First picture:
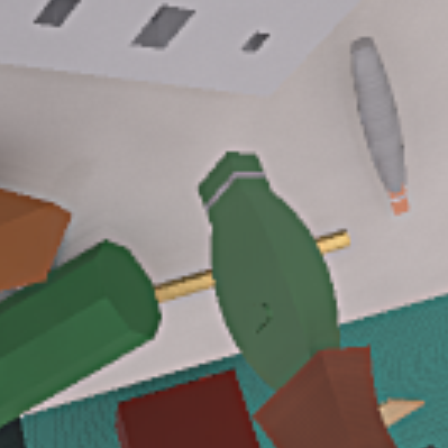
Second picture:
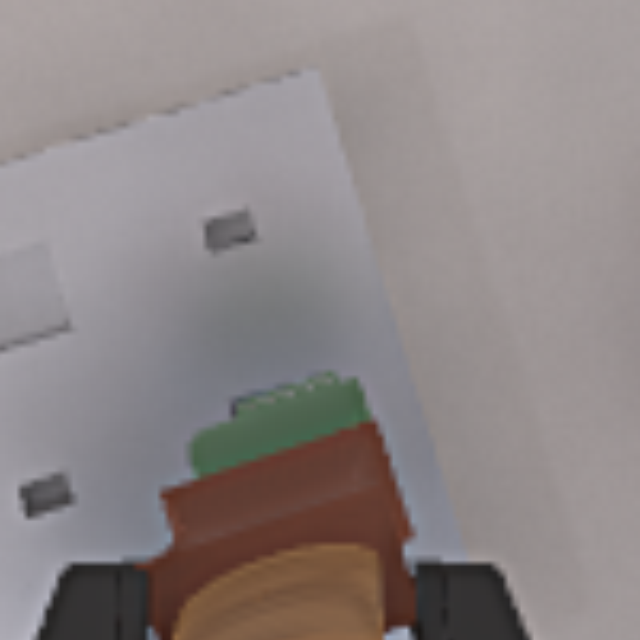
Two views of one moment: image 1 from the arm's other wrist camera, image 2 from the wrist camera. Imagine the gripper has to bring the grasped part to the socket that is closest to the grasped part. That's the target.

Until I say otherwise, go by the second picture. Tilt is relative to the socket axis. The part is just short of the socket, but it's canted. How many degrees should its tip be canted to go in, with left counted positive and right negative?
+2°
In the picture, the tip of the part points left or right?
right
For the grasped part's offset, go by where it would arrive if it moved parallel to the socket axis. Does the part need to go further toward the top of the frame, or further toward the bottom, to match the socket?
Further toward the bottom
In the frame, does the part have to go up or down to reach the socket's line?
It has to go down in the frame.
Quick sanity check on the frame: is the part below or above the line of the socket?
Above
